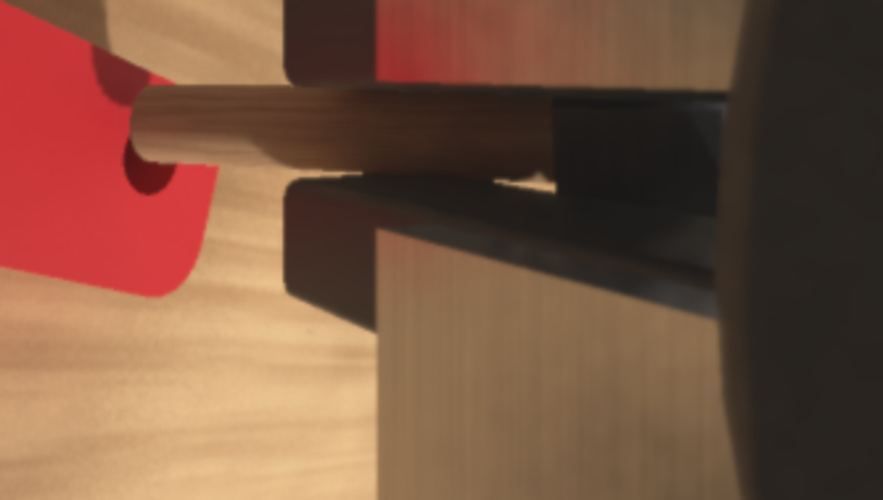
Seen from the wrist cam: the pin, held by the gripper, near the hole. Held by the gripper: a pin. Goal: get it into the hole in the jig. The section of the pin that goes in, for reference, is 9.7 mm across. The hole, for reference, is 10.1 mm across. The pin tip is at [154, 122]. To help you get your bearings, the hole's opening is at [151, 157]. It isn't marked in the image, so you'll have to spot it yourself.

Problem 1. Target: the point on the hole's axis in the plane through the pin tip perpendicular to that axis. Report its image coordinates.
[175, 159]

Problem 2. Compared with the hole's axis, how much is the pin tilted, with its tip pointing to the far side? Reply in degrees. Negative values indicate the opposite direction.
-7.2

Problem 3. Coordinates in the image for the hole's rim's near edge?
[123, 155]

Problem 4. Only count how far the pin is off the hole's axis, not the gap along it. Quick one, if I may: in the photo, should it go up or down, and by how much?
Down, 4 mm

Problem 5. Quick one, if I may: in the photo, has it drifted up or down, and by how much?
Up, 4 mm

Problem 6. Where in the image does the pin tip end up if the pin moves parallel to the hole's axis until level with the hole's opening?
[130, 121]

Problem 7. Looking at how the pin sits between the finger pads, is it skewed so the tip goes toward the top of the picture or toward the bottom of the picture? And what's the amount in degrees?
0.3° down

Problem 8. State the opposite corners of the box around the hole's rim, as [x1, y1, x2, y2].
[123, 119, 177, 195]

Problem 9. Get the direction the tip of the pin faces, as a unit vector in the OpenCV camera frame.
[-0.87, 0.01, 0.50]

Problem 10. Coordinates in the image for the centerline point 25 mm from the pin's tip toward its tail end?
[331, 128]

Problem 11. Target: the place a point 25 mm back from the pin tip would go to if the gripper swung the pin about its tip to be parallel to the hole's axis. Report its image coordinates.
[316, 131]

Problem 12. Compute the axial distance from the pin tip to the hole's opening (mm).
4

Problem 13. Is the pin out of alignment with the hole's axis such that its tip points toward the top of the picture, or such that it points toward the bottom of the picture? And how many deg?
1.1° down

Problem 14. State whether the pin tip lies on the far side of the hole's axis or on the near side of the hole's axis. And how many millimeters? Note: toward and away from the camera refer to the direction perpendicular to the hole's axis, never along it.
4 mm to the near side

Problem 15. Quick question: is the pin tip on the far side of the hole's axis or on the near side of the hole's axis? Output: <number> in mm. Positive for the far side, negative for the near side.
-4

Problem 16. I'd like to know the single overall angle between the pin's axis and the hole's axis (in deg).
7.3
